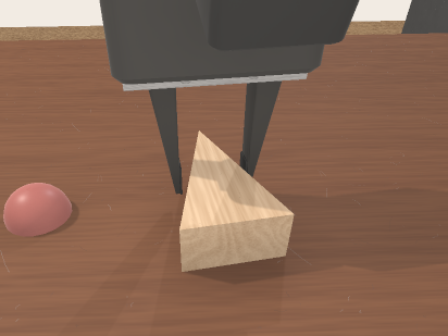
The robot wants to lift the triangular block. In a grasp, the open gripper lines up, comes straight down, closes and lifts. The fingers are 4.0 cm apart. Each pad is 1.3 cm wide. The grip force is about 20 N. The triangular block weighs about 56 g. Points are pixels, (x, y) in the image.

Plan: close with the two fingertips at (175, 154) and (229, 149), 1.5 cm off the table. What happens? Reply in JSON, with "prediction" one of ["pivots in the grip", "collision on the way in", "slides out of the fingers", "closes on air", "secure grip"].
{"prediction": "secure grip"}
